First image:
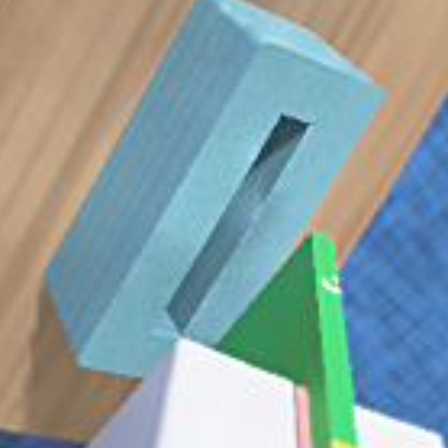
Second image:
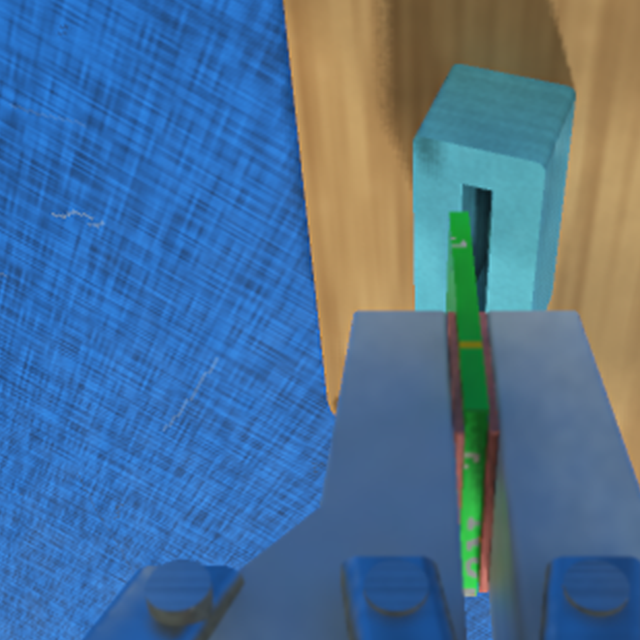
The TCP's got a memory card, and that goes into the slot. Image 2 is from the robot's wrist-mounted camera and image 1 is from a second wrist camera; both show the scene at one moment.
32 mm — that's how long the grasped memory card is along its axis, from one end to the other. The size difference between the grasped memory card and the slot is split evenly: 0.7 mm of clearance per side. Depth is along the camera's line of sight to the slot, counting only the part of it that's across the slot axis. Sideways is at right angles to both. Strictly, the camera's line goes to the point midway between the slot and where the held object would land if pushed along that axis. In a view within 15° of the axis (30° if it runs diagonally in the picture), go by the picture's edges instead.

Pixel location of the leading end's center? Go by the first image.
(245, 324)

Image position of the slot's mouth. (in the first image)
(229, 233)

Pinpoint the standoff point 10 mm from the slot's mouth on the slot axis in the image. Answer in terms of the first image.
(276, 296)

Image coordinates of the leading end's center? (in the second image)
(455, 300)

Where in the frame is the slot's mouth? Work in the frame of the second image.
(473, 264)

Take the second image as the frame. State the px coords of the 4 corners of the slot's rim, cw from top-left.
(461, 184), (491, 191), (483, 334), (457, 327)

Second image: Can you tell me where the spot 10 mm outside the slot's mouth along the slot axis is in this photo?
(447, 324)

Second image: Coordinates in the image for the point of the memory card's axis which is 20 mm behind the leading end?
(464, 420)

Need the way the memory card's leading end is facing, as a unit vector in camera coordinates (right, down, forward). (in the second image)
[0.00, -0.57, 0.82]

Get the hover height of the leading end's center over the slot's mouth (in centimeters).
0.9

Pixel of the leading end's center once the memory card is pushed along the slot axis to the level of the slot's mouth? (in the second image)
(479, 244)

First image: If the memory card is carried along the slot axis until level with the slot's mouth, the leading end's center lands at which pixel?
(204, 263)

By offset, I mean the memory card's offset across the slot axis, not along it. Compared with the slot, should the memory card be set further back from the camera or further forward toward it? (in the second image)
Further back

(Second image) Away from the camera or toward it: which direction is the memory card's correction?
Away from the camera.

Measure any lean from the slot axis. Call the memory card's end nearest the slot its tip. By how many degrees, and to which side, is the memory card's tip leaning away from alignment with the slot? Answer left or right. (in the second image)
16 degrees, left

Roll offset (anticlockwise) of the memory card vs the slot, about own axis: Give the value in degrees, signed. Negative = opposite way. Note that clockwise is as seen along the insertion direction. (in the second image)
1

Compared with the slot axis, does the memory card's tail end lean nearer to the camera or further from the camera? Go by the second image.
nearer

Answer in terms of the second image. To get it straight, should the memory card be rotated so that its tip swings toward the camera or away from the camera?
Toward the camera
